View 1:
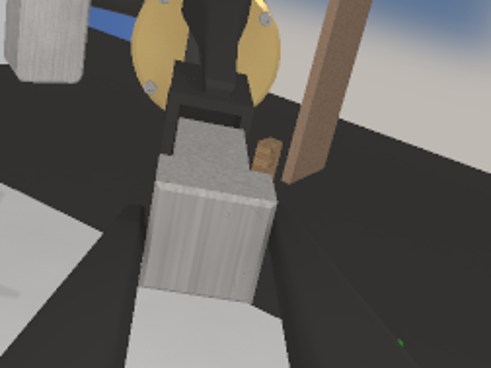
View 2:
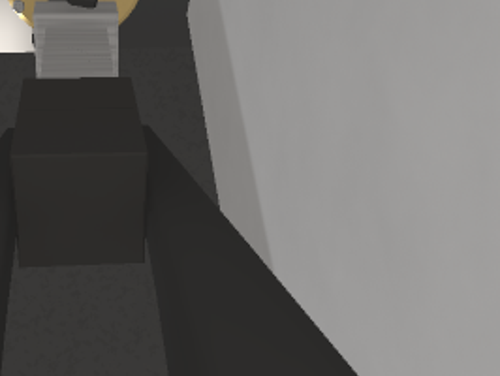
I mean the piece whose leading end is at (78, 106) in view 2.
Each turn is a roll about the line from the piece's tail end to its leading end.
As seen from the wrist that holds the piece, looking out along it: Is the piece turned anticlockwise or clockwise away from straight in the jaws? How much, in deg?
Clockwise, 11°

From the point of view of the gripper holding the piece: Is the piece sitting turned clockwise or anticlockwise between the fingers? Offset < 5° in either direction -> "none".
Clockwise

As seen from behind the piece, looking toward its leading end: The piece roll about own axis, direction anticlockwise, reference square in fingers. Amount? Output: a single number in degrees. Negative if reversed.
-11

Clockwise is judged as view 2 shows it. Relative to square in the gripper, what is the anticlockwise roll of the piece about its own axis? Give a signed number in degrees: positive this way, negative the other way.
11
